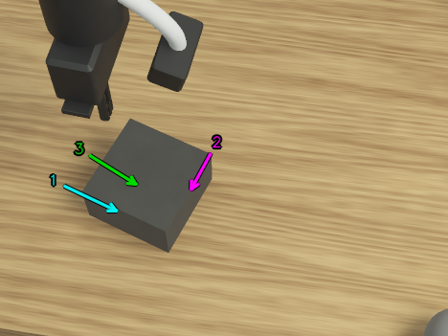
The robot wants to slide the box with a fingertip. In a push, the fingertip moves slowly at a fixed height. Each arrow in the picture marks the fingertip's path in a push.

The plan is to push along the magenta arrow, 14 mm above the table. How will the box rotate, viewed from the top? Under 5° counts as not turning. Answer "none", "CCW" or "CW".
CW
